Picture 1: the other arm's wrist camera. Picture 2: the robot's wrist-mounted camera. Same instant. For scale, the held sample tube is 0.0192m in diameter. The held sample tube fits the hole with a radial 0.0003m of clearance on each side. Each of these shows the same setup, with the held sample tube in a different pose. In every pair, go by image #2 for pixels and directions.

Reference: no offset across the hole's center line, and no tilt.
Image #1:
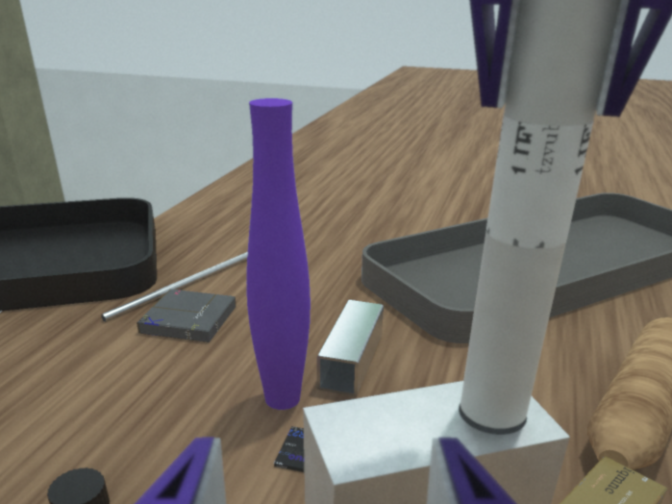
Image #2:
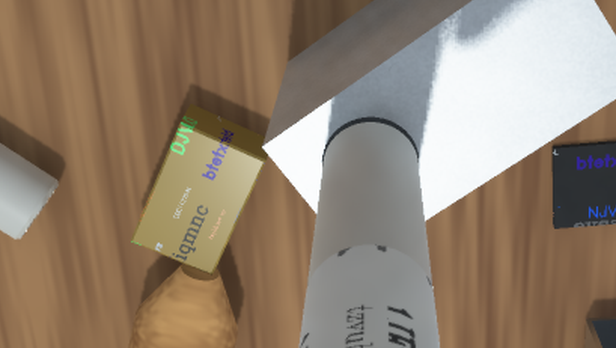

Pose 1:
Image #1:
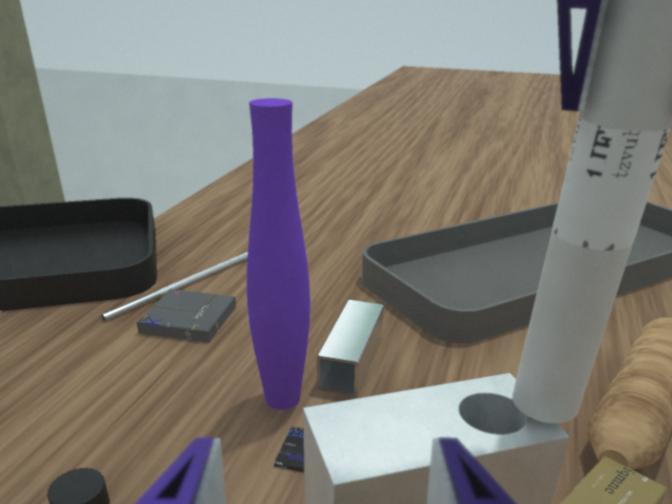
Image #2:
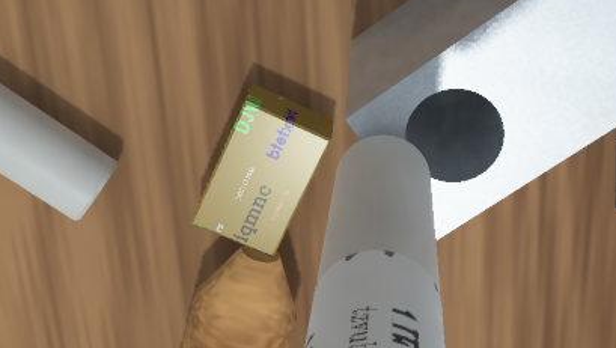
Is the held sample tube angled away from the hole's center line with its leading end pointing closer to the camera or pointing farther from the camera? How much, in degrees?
2° farther
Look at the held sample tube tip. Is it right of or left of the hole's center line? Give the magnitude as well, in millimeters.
15.2 mm left
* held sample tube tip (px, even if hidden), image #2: (383,178)
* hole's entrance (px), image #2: (454,136)
